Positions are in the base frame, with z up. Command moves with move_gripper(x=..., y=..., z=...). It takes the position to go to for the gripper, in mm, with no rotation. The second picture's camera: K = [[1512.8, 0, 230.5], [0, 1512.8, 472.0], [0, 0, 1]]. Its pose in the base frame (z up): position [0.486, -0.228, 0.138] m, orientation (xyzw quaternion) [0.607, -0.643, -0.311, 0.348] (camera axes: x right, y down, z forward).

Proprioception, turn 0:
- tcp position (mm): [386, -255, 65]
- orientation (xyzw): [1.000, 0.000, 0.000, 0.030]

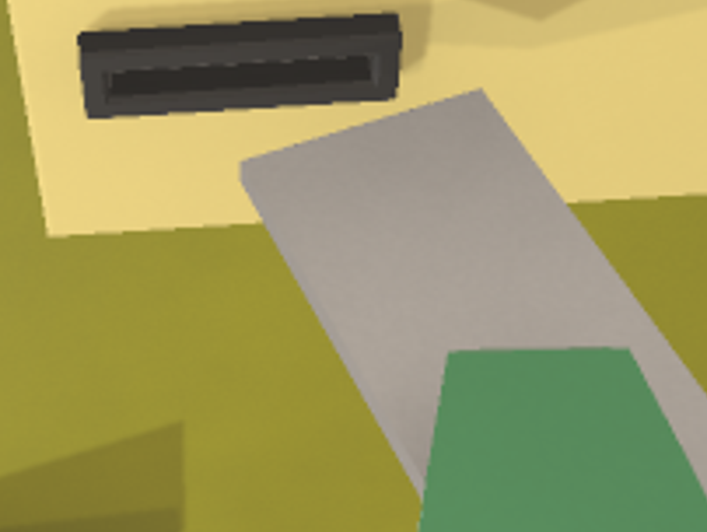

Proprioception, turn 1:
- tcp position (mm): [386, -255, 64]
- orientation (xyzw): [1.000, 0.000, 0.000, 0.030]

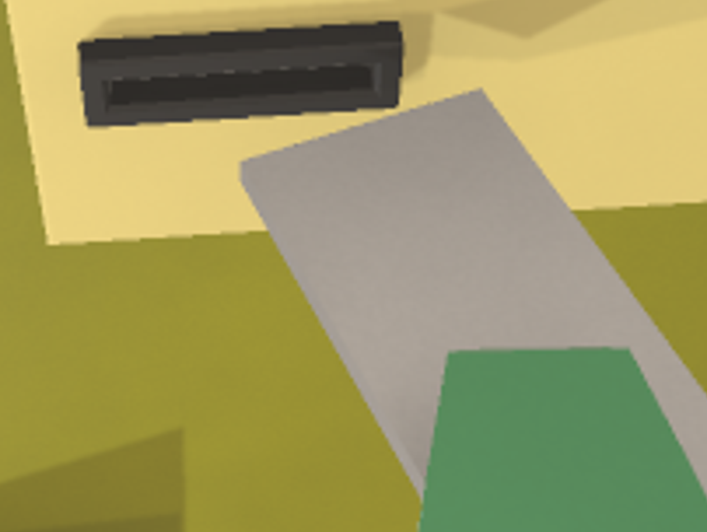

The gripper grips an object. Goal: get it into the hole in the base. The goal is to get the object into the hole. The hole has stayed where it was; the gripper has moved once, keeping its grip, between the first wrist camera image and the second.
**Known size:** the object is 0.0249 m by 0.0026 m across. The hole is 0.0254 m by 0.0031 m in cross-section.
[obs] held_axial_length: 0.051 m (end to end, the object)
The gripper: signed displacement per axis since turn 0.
[0, 0, -1]
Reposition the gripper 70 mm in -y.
move_gripper(x=386, y=-325, z=64)
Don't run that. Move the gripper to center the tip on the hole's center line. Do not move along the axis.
move_gripper(x=388, y=-244, z=64)
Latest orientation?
[1.000, 0.000, 0.000, 0.030]
